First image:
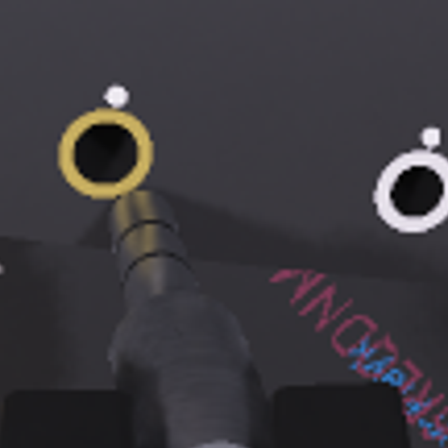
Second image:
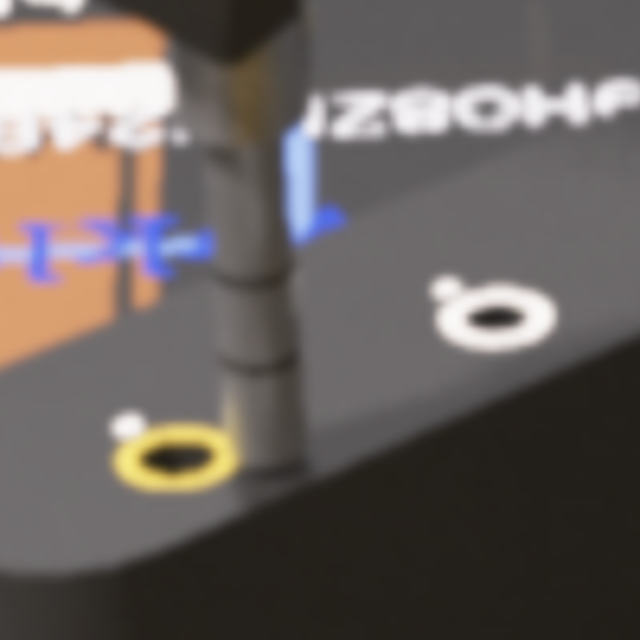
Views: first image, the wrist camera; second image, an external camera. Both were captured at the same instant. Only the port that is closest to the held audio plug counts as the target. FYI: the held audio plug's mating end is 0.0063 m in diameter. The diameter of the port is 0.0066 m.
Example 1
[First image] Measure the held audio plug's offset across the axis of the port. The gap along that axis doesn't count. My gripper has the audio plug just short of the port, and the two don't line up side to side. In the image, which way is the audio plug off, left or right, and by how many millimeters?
Right, 1.3 mm
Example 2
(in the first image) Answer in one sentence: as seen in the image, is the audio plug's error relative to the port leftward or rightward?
Its error is rightward.
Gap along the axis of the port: 0.7 mm
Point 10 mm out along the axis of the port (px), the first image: (116, 189)
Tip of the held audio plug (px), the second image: (267, 456)
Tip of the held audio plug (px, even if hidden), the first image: (140, 216)
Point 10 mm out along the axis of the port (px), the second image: (170, 344)
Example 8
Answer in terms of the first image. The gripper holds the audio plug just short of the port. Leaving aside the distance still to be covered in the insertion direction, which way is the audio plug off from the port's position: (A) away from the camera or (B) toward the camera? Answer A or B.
A
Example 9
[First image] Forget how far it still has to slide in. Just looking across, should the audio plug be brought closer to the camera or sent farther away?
closer
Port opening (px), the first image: (105, 153)
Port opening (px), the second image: (177, 458)
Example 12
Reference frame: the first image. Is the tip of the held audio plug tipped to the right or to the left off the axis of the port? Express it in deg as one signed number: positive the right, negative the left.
1
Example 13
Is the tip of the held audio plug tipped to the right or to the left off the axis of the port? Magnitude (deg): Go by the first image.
1 degree right
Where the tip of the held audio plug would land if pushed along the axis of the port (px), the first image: (139, 213)
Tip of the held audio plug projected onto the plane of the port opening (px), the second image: (268, 465)
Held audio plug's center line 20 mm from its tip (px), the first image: (163, 300)
